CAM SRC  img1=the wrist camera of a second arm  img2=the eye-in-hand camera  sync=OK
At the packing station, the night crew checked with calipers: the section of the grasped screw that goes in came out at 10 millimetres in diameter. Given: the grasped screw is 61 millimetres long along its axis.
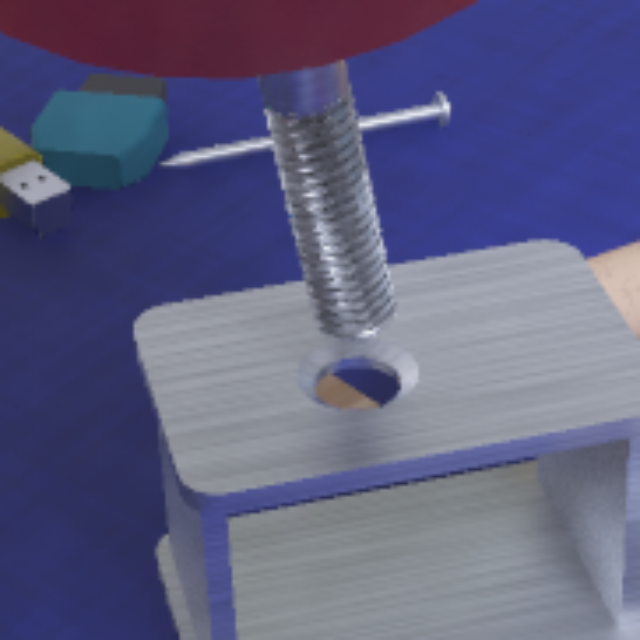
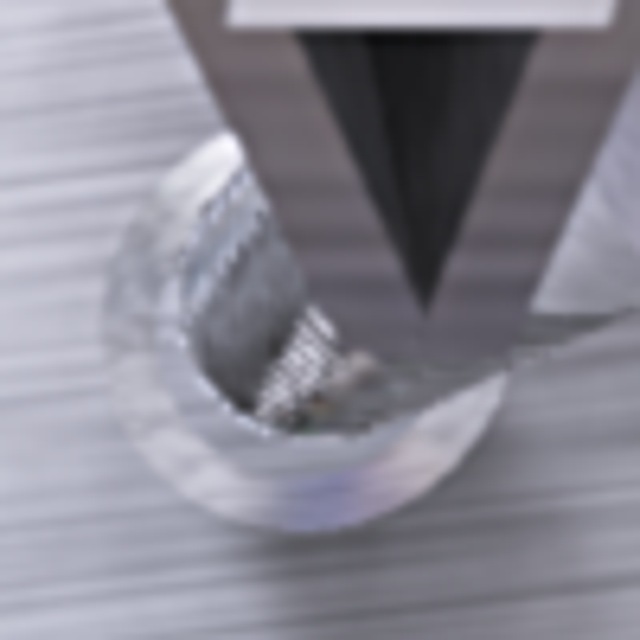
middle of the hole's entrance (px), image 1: (357, 373)
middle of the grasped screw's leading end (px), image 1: (355, 317)
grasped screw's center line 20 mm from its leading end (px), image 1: (324, 175)
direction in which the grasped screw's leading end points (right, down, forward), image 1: [0.21, 0.83, 0.52]
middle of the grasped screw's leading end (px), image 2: (318, 295)
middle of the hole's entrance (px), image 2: (306, 323)
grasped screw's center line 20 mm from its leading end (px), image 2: (473, 193)
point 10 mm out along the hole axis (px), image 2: (326, 281)
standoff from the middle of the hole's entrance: 8 mm
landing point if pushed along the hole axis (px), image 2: (302, 328)
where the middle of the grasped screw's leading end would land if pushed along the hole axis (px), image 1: (357, 372)
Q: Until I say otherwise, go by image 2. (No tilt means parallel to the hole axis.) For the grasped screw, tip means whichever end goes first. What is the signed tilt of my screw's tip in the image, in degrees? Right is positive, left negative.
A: -8°
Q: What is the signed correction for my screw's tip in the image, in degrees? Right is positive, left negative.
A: 8°
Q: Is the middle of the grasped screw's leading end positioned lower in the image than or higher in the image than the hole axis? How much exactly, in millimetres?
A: 0 mm
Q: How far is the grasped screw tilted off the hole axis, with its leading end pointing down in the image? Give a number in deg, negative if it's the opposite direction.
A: 0
